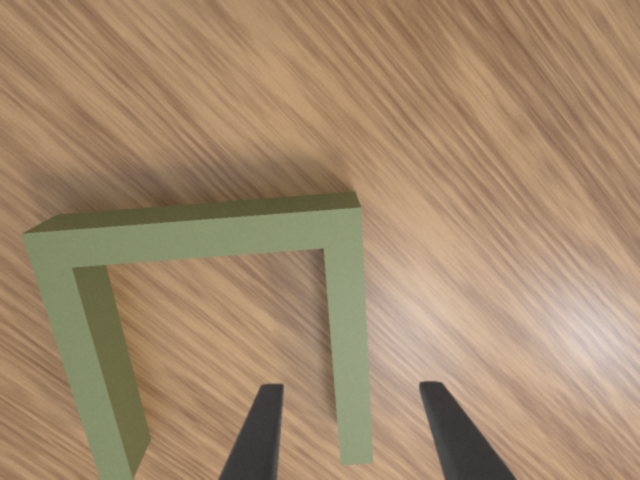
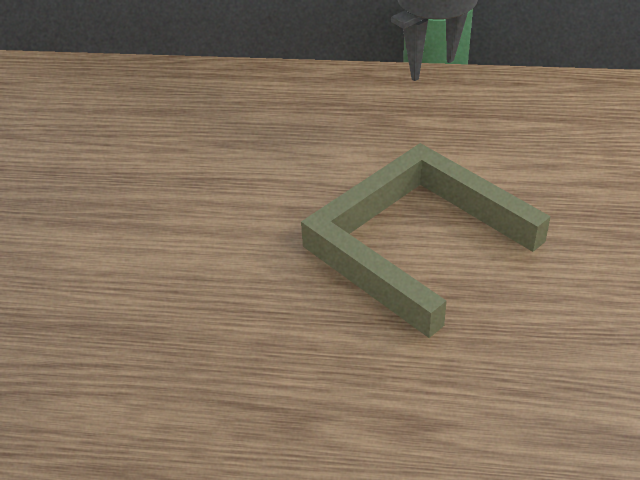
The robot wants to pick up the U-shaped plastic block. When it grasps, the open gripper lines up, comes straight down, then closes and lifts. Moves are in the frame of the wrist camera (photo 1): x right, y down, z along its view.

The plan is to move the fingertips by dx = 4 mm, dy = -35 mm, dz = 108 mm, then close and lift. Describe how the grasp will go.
It's held firmly, and lifts cleanly.

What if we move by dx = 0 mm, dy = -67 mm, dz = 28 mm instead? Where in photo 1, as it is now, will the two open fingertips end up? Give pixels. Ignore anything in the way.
[290, 170] and [401, 169]

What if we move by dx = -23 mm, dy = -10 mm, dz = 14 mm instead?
[215, 343] and [338, 341]

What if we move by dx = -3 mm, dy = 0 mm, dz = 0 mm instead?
[274, 387] and [410, 385]

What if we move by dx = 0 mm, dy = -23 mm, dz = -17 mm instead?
[278, 318] and [433, 316]
